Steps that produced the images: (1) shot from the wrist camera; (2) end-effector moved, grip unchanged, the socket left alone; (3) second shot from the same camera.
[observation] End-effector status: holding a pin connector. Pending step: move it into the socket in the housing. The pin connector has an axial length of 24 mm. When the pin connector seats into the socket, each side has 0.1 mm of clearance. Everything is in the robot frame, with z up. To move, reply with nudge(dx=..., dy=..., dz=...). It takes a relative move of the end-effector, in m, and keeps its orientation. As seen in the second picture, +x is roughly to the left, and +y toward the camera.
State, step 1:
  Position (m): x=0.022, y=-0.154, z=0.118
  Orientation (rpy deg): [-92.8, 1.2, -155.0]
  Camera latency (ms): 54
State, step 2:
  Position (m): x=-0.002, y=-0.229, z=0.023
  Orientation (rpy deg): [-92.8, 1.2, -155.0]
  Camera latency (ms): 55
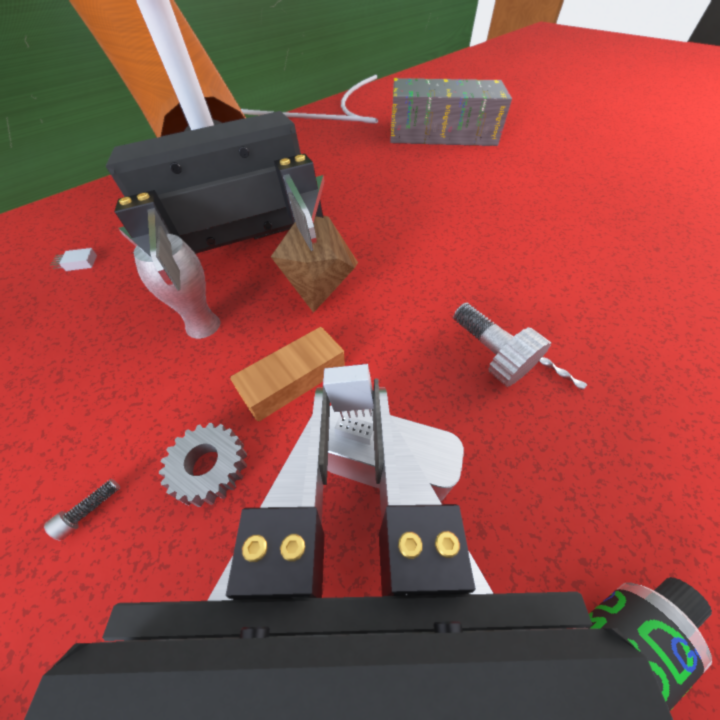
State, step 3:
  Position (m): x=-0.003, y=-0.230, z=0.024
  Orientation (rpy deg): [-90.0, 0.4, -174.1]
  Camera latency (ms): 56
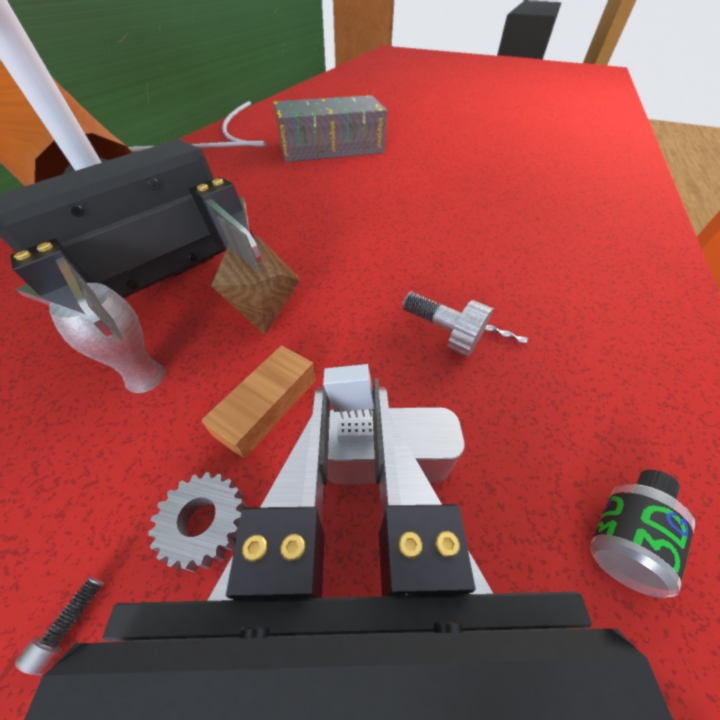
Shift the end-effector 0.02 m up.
nudge(dx=0.000, dy=0.000, dz=0.020)
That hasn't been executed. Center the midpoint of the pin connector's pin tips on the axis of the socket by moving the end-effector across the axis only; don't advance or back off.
nudge(dx=0.000, dy=0.002, dz=0.000)
